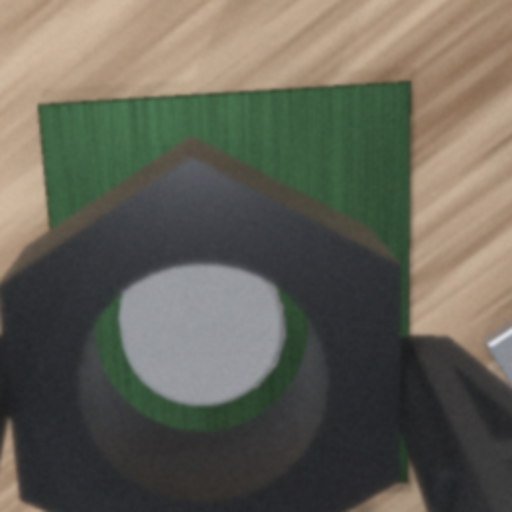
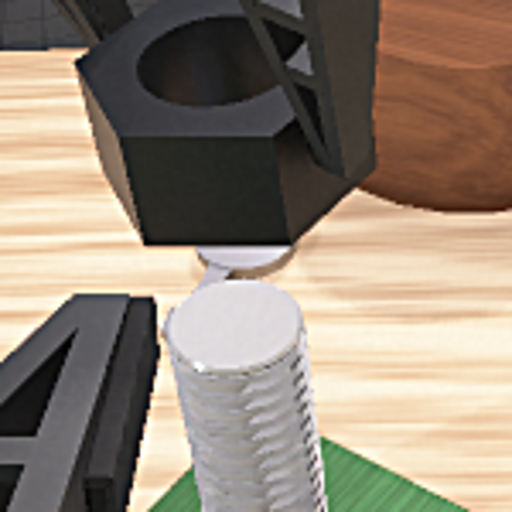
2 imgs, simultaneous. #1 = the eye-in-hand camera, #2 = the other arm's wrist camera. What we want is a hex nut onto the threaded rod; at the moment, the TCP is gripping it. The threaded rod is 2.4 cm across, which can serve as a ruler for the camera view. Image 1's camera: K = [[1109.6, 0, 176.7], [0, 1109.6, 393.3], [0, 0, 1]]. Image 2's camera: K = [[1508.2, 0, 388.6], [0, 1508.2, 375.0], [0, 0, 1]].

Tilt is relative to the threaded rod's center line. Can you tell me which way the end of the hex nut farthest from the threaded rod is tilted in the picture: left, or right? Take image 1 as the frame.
Left
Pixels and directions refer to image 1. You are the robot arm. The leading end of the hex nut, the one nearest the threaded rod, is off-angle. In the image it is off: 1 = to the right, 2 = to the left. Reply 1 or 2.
1
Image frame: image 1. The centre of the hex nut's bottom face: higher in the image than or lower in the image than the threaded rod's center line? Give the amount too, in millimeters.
Higher, 7.1 mm
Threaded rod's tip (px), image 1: (202, 330)
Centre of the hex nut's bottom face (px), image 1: (201, 331)
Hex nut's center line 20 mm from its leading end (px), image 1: (202, 386)
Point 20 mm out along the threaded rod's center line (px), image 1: (209, 372)
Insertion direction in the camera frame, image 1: [-0.02, -0.31, 0.95]
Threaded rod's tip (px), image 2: (234, 322)
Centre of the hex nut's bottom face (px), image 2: (238, 169)
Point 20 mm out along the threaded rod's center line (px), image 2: (219, 231)
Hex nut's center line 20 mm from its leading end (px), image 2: (218, 61)
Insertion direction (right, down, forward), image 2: [0.05, 0.70, 0.72]
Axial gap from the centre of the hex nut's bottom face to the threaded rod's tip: 27.1 mm
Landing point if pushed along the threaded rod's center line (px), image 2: (257, 296)
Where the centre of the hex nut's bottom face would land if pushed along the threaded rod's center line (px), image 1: (193, 280)
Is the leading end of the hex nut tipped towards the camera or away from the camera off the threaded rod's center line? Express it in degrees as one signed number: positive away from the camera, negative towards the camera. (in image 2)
-1.3
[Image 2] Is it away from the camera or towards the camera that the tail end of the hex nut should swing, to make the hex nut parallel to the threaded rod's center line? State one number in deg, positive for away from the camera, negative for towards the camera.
-1.3
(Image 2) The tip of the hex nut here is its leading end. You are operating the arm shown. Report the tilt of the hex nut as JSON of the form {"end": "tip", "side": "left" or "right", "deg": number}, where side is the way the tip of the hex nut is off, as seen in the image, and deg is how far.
{"end": "tip", "side": "right", "deg": 1.5}
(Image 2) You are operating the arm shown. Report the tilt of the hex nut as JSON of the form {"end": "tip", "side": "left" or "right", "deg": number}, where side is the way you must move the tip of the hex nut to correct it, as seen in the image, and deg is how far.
{"end": "tip", "side": "left", "deg": 1.5}
